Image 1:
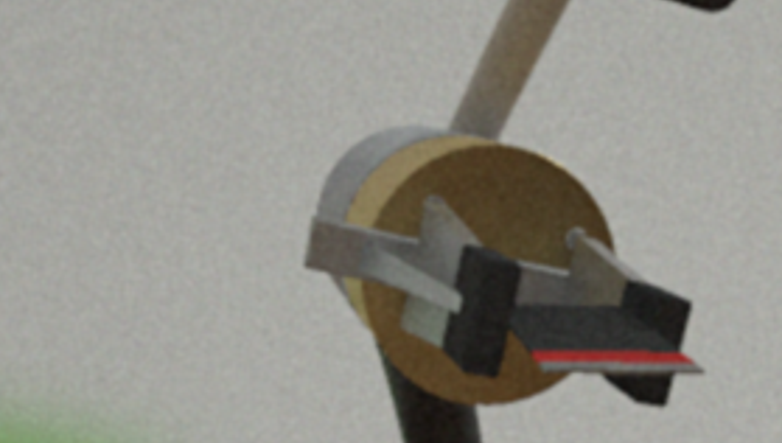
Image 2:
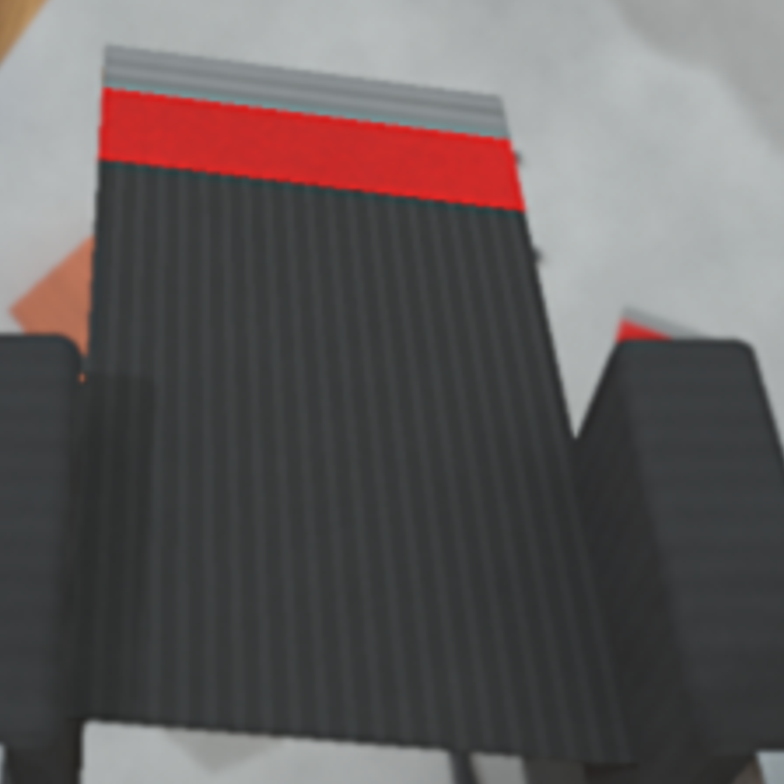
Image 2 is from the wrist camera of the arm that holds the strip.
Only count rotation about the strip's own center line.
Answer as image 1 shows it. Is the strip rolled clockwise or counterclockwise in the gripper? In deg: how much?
9.9° counterclockwise

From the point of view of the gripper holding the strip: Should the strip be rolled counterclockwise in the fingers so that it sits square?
Yes

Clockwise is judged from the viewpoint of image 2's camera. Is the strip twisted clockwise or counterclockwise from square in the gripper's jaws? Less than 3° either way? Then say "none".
Clockwise

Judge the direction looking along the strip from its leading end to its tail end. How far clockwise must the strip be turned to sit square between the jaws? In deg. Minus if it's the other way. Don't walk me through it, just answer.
+9.9
